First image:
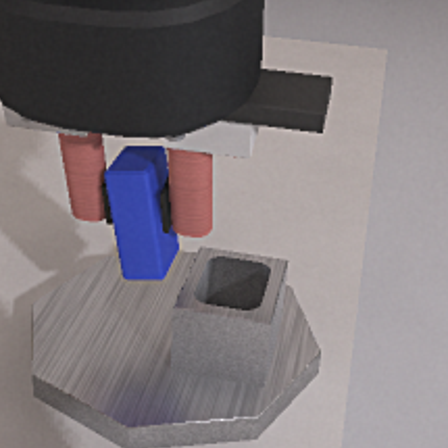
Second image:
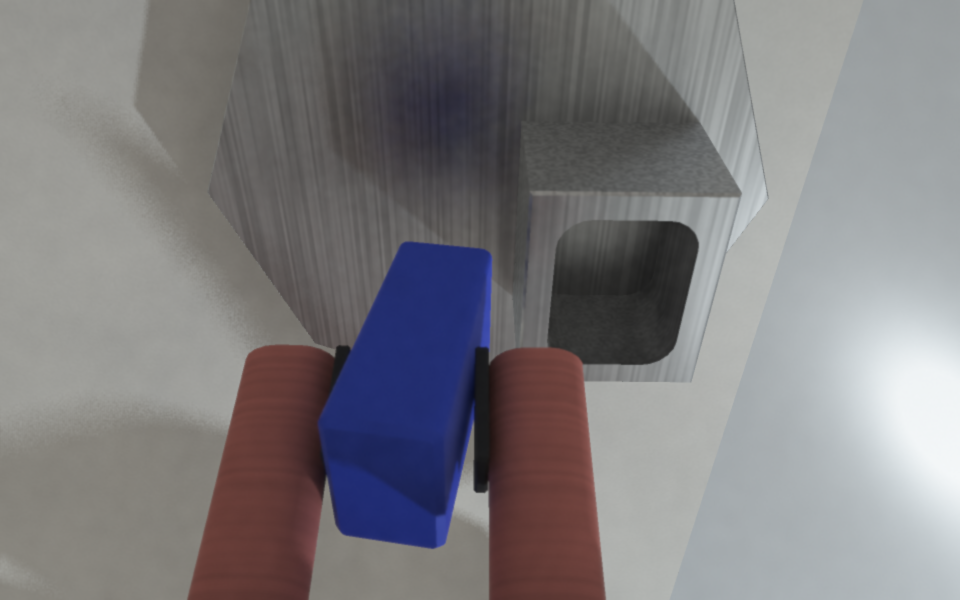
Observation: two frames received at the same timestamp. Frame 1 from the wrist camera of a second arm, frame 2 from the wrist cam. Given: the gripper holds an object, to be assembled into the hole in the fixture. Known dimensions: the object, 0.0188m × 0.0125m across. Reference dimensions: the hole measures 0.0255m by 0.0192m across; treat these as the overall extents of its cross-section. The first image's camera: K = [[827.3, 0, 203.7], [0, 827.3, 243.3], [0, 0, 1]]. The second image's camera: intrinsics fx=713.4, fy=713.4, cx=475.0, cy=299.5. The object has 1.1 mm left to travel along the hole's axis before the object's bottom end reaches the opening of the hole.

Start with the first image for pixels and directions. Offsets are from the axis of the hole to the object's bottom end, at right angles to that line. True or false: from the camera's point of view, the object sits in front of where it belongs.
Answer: False
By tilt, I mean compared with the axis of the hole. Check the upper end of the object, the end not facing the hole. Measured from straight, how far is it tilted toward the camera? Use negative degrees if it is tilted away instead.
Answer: -3°
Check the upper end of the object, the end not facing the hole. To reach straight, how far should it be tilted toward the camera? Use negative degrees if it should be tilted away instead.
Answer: 3°
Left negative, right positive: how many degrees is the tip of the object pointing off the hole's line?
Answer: 9°
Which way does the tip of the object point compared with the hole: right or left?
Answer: Right
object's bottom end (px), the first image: (152,264)
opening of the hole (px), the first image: (233,282)
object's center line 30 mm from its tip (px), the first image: (136,170)
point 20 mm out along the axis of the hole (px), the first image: (237,221)
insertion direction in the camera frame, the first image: [-0.04, 0.86, 0.52]
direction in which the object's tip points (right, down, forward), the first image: [0.11, 0.87, 0.47]
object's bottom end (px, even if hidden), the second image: (447,298)
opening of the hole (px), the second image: (619,298)
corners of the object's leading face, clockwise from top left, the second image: (406,242), (486,250), (484,349), (412,341)
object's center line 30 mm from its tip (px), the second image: (392,464)
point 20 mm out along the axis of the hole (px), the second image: (645,400)
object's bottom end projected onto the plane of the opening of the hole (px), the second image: (447,293)
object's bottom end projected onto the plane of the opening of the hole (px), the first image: (152,268)
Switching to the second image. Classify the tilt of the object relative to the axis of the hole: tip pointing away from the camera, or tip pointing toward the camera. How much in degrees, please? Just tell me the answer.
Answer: away, 2°
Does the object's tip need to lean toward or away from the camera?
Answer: It needs to lean toward the camera.
